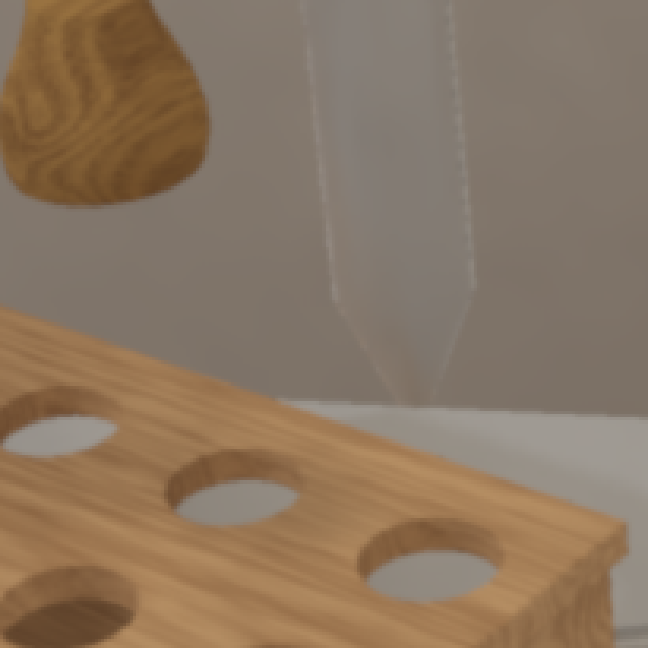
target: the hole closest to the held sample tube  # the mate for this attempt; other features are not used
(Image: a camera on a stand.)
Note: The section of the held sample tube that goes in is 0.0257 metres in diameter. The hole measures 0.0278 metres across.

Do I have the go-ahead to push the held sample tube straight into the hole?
Yes. It's lined up and straight, so push it straight in.
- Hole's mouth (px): [430, 558]
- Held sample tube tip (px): [414, 399]
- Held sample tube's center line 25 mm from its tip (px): [403, 279]
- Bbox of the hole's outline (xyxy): [356, 518, 504, 601]
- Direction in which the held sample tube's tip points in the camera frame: [0.10, 0.90, 0.42]
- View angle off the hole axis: 56.4°
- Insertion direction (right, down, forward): [0.10, 0.90, 0.42]
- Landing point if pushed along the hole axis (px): [430, 557]
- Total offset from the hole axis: 0 mm
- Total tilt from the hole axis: 0.0°
